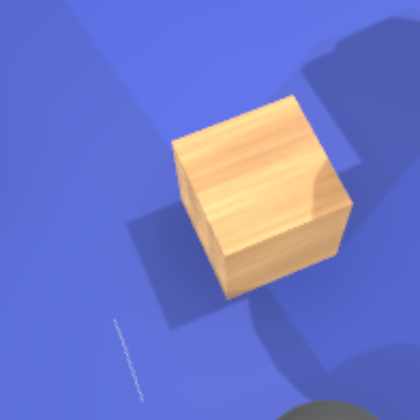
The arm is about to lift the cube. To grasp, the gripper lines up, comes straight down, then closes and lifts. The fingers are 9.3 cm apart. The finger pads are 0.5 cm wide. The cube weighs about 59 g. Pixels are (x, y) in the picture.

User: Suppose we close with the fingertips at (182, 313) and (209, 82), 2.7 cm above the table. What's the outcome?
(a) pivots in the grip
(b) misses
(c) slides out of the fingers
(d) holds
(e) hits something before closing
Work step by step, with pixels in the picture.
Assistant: Way in: clear.
The fingers overlap it by 1.9 cm from their tips.
They meet a corner or a slope.
That's too steep for friction to hold.
Answer: c
